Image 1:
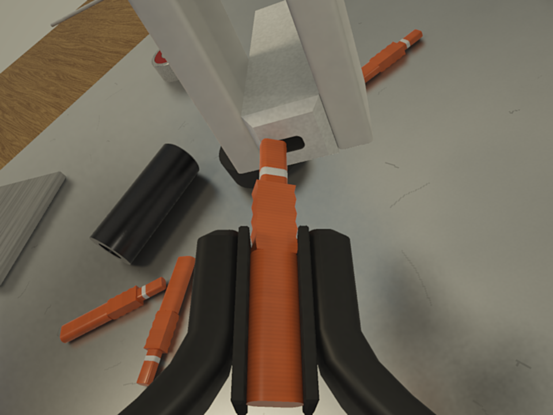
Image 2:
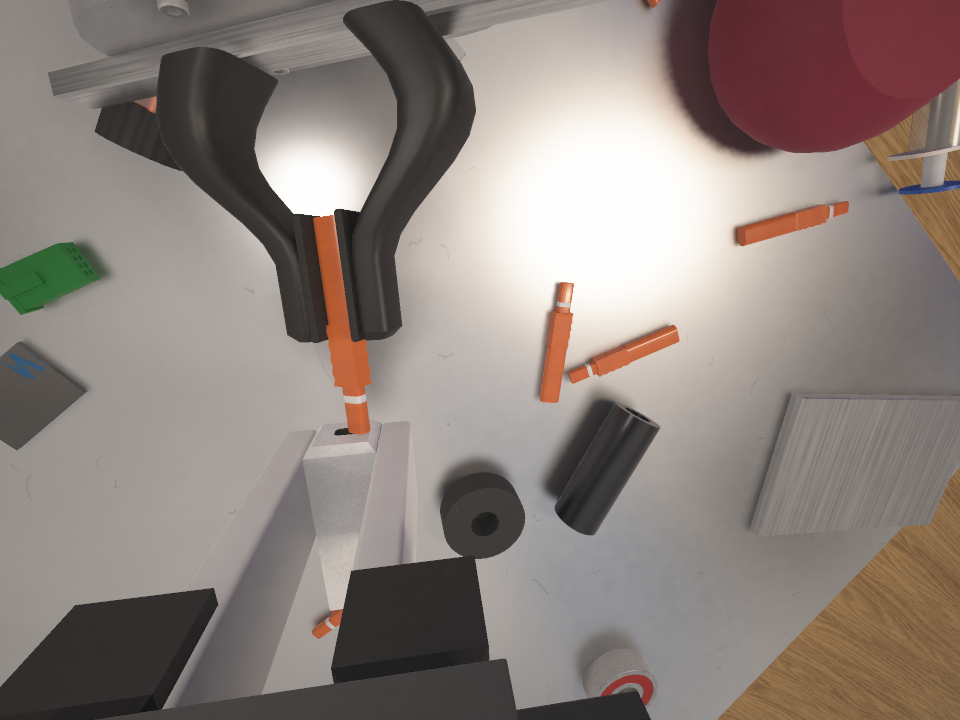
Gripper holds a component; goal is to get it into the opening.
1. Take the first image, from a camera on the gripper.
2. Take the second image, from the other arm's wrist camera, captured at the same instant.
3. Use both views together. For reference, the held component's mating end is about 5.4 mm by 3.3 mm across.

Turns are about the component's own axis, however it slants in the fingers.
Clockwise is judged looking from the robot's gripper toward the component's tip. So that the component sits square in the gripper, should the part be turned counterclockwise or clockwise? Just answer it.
Counterclockwise
